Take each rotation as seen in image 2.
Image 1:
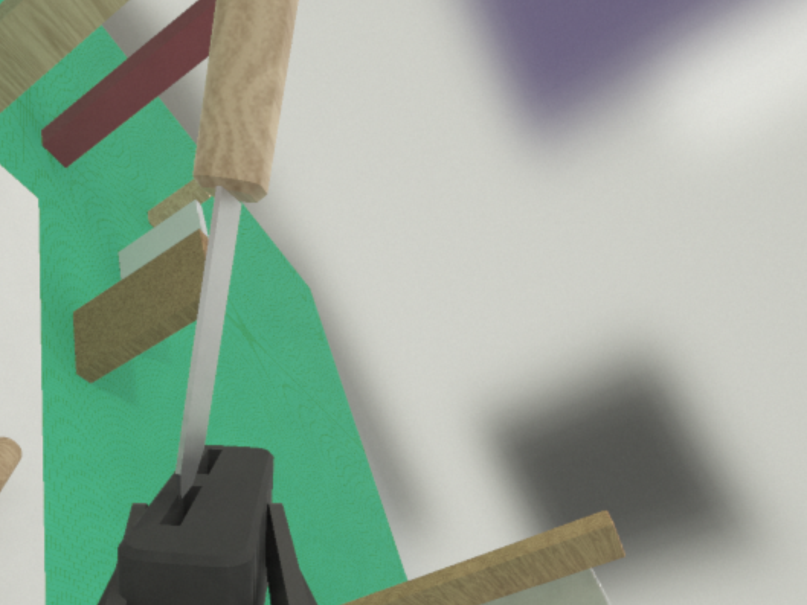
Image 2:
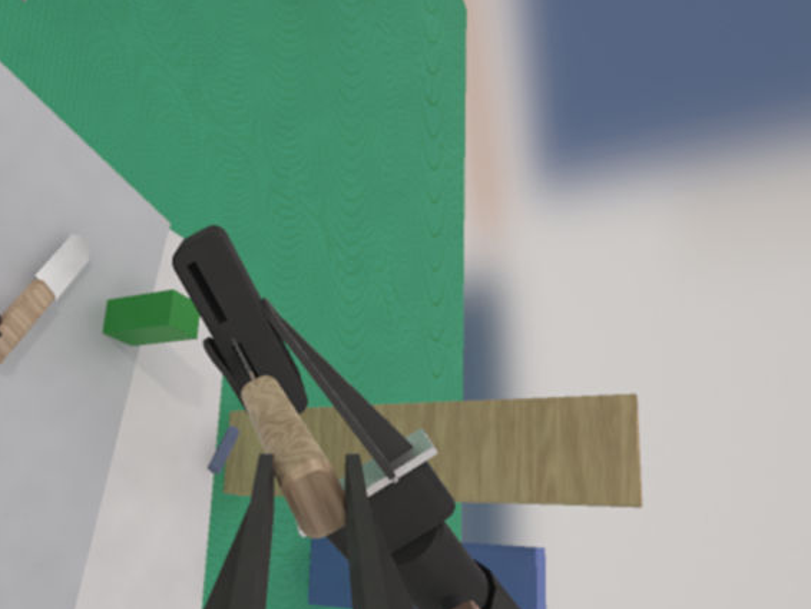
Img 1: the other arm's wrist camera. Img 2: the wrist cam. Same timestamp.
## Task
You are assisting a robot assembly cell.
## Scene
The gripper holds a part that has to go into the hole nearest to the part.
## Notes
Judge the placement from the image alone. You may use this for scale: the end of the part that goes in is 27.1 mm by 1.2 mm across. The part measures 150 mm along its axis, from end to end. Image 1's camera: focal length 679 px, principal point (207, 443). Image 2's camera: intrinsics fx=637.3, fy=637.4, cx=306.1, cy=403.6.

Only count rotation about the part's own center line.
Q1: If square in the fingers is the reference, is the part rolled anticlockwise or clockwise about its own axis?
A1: anticlockwise
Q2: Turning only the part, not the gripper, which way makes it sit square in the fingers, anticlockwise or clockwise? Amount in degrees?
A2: clockwise, 24°
